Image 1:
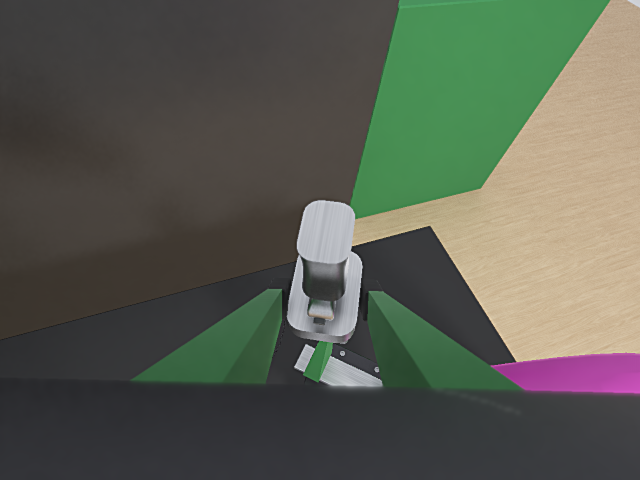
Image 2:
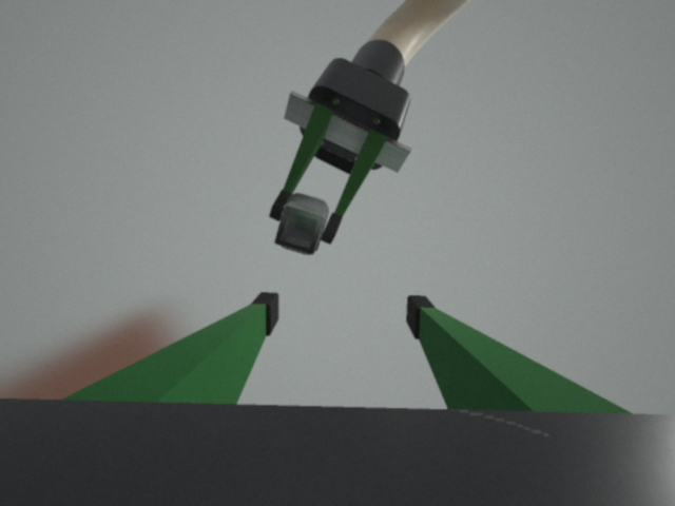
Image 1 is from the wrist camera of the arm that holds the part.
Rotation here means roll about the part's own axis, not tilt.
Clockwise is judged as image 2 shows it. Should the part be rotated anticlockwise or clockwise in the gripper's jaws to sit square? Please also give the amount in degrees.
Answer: 8° clockwise
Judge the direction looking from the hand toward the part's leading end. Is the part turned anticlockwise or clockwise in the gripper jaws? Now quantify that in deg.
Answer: 8° clockwise
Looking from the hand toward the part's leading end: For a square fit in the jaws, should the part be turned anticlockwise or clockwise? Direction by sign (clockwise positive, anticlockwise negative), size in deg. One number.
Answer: -8
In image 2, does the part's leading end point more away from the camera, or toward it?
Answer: toward
